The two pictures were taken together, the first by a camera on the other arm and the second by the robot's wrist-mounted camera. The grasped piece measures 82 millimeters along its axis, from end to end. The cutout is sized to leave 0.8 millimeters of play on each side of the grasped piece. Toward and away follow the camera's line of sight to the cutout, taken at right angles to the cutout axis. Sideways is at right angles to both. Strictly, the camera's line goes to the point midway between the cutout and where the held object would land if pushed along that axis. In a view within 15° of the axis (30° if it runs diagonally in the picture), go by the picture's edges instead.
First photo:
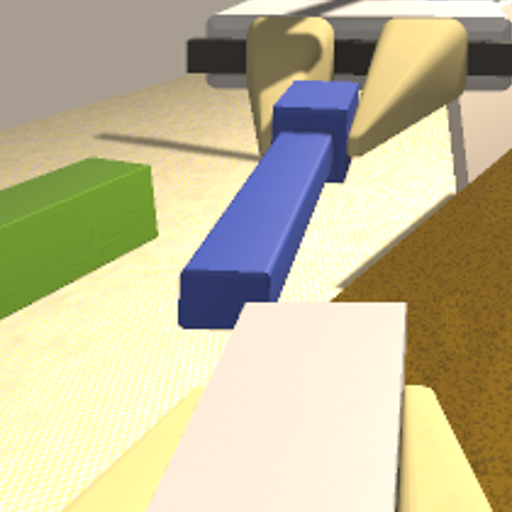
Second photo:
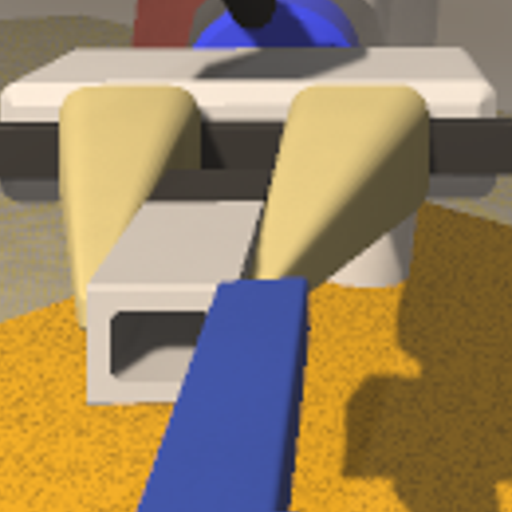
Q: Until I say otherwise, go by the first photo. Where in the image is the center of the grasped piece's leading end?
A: [222, 302]

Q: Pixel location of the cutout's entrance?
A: [326, 363]

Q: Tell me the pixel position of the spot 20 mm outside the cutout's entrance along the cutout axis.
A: [346, 274]

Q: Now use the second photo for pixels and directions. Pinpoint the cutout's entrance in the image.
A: [161, 345]

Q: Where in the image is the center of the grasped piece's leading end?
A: [264, 307]

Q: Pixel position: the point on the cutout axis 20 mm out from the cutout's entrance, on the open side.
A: [126, 423]

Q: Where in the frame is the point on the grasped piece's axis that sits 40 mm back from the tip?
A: [223, 486]

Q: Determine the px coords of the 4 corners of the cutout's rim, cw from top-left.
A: [109, 311], [212, 310], [212, 380], [110, 381]

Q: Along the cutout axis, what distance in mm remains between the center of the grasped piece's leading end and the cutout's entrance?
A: 3 mm

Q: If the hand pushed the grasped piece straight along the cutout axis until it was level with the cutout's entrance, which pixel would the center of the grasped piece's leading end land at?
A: [266, 299]

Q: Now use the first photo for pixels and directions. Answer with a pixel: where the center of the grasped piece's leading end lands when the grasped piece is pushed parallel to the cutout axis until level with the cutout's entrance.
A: [215, 315]

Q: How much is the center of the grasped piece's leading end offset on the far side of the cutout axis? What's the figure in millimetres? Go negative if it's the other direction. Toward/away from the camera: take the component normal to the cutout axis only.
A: -1

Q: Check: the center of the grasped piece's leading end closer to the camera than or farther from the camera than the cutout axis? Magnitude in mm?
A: closer, 1 mm

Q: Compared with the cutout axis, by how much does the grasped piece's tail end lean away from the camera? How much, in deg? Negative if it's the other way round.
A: 0

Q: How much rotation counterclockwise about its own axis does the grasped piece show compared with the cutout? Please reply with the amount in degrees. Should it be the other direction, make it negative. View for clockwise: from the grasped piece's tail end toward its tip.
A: 2

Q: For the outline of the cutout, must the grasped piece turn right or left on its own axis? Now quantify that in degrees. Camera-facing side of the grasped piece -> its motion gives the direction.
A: left, 2°

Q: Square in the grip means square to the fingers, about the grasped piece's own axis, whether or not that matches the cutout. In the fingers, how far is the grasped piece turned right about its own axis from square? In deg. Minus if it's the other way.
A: 2
